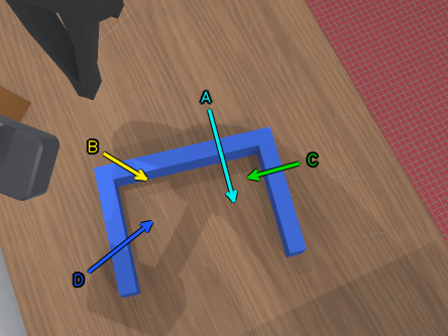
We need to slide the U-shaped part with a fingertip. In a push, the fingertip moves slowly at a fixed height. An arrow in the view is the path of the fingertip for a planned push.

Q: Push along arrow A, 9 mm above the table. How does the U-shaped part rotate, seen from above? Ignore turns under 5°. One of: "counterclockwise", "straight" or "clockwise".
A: clockwise
